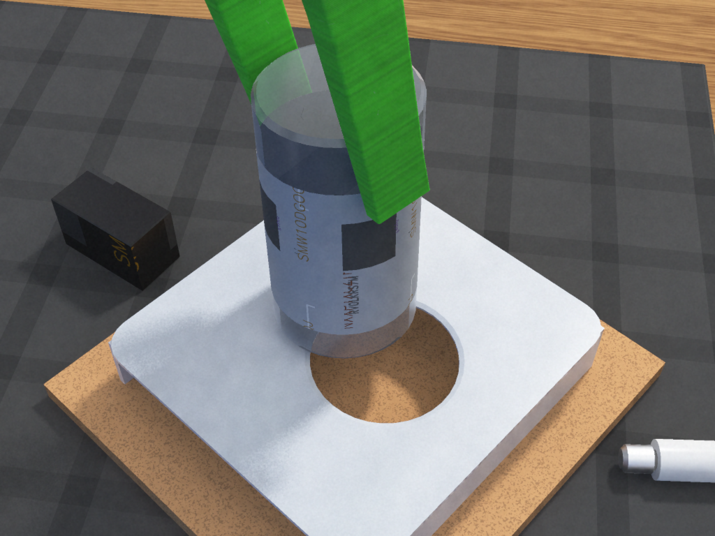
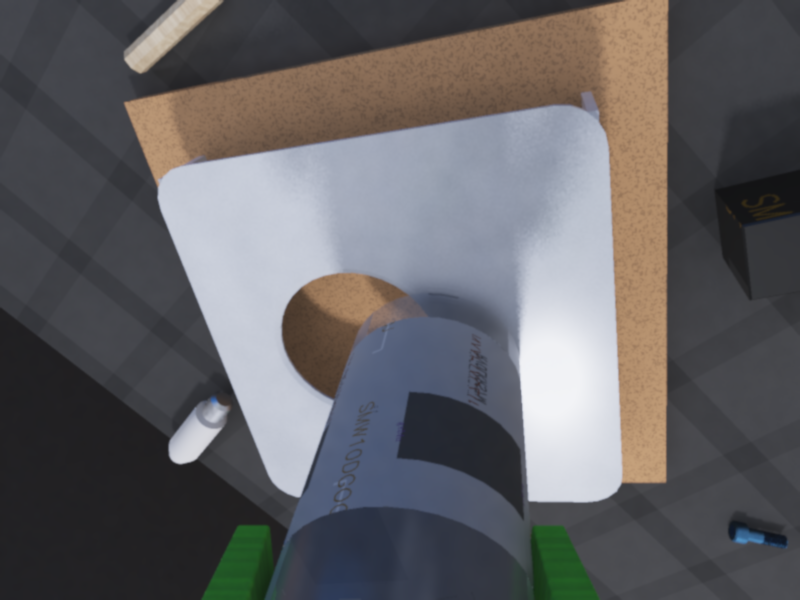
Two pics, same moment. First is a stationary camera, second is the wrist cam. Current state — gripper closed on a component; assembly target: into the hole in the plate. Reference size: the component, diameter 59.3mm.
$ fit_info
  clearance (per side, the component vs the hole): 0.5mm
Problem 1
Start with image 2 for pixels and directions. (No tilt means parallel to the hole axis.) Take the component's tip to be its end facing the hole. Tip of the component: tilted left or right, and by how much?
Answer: Left by 4°
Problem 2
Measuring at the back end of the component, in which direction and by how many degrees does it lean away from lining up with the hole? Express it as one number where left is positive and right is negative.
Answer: -4°
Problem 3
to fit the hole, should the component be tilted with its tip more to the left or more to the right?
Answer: right
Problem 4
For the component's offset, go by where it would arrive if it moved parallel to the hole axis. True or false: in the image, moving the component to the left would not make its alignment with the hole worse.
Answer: True
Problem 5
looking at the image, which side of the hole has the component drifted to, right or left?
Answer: right
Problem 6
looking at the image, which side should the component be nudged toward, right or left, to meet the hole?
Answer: left
